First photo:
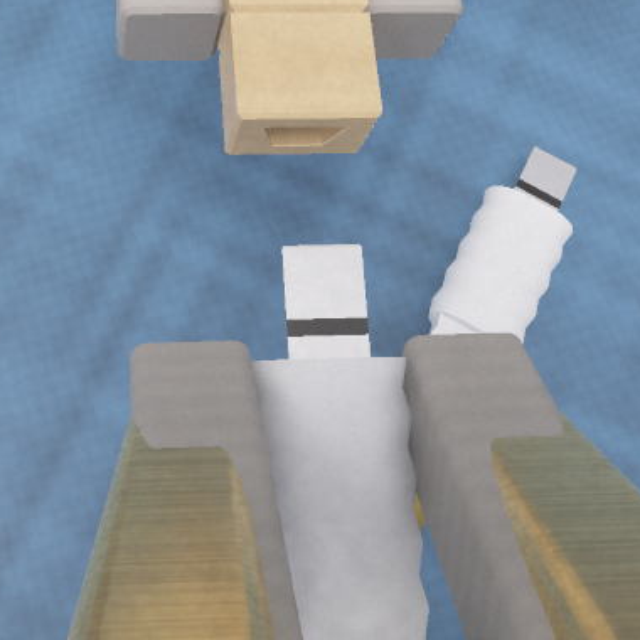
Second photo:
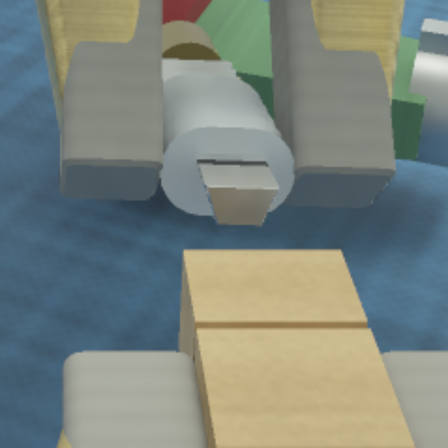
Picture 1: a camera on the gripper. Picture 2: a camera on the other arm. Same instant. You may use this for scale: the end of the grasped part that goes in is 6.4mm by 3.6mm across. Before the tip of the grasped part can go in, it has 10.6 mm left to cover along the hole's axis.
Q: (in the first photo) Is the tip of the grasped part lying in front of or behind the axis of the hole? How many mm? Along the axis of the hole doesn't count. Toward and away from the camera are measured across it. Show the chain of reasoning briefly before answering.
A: The first photo: leading end at (318, 247), hole at (301, 136)
The second photo: leading end at (241, 206), hole at (257, 296)
Let g be the gap along the axis, d the offset away from the first photo's camera, and s the offset to the right in the first photo
s ≈ 0.5 mm
In the first photo it looks 9.1 mm out along the axis: 0.93 g + 0.36 d = 9.1
In the second photo it looks 7.8 mm out along the axis: 0.58 g - 0.73 d + 0.38 s = 7.8
Solving: g = 10.6 mm, d = -2.0 mm
Answer: 2.0 mm in front
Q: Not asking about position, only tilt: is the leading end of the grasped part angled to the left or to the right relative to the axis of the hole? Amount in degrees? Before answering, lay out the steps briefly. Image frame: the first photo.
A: Leading end at (318, 247)
20 mm back along its center line: (336, 508)
If it were straight, that would be at (344, 509)
The difference has a component of 8.0 px to the left
At about 13.33 px/mm, that's 8.0 / 13.33 = 0.6 mm
Its back end leans asin(0.6 / 20) = 2° that way, so its leading end points to the right
Answer: 2° right
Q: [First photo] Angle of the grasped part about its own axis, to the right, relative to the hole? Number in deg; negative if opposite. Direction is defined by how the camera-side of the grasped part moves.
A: -2
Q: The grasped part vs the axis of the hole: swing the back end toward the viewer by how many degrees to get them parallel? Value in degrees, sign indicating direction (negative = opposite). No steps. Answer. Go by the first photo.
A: 9
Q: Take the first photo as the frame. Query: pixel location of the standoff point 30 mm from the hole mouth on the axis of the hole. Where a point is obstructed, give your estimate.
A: (337, 503)
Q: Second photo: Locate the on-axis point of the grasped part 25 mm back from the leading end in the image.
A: (207, 121)
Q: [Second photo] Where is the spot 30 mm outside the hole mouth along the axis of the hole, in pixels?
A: (215, 128)
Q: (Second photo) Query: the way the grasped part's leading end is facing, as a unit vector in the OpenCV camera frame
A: [0.00, 0.25, -0.97]
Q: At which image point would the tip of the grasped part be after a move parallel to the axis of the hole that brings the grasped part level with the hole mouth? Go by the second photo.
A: (258, 273)
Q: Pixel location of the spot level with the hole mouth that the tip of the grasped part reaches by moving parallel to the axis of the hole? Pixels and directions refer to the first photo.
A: (306, 127)
